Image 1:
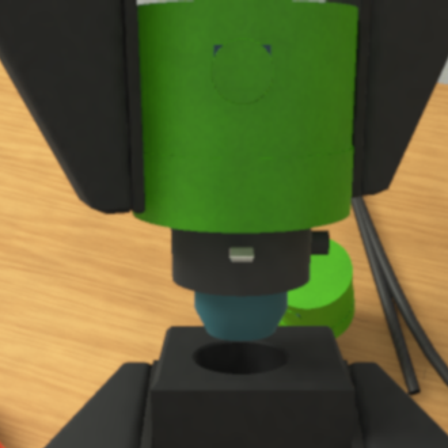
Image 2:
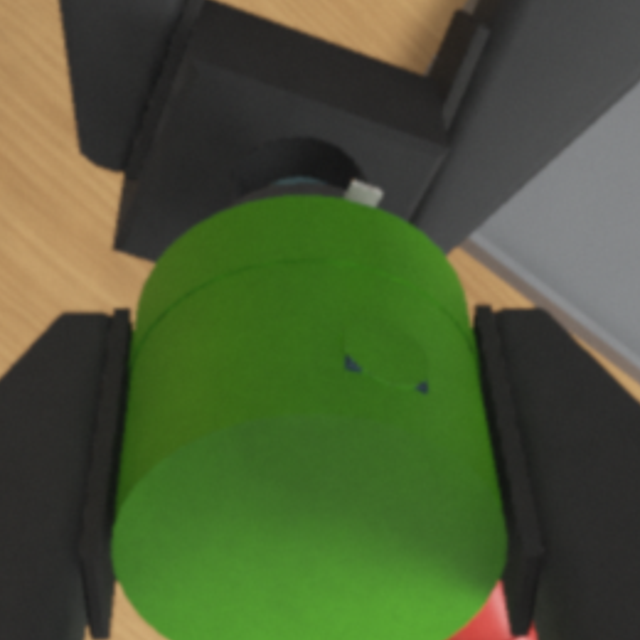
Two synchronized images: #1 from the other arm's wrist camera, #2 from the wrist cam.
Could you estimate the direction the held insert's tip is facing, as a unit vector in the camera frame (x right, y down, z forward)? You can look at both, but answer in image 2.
[0.00, -0.58, 0.81]

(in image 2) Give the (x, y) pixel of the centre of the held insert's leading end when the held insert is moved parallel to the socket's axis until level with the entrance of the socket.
(297,195)

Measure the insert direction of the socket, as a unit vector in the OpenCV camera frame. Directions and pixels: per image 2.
[0.00, -0.58, 0.81]

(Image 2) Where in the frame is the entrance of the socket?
(297,195)

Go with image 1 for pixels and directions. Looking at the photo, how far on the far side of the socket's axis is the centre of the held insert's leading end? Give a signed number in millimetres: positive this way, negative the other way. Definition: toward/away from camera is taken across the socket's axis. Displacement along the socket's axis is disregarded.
0.0

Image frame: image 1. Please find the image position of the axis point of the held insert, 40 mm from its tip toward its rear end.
(241,58)

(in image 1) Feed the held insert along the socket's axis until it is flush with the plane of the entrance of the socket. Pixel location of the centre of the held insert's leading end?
(240,355)

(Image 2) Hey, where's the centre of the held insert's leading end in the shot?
(298,218)

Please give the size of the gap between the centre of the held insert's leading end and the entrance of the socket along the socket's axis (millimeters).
4.4 mm

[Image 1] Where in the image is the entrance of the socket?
(240,355)

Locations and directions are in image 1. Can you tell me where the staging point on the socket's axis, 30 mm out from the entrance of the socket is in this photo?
(241,163)

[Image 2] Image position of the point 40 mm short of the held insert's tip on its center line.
(307,497)

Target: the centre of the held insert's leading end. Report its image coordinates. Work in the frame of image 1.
(240,329)

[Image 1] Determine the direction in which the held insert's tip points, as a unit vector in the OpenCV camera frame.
[0.00, 0.95, 0.32]
